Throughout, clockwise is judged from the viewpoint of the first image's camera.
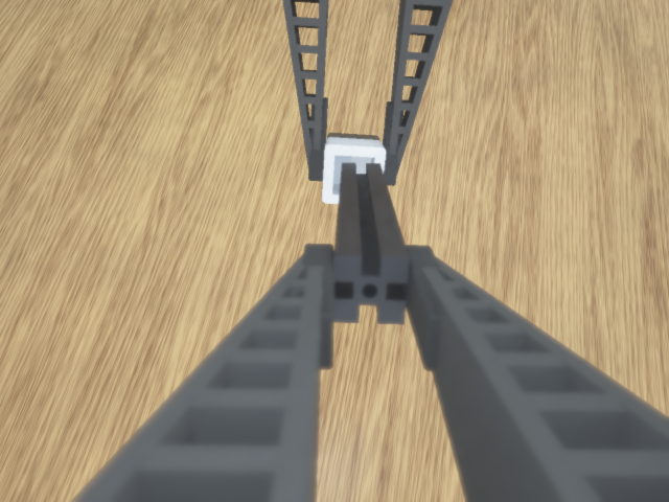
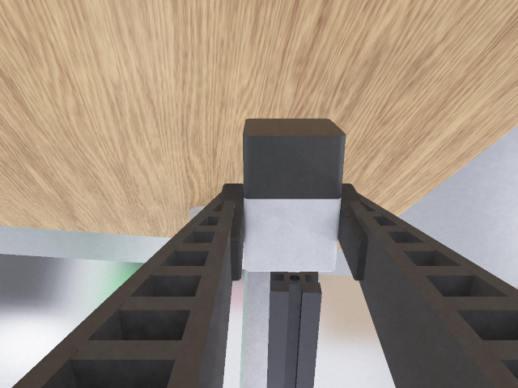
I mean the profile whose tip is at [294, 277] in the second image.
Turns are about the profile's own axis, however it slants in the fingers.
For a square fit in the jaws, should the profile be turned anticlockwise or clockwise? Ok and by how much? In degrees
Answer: 0°
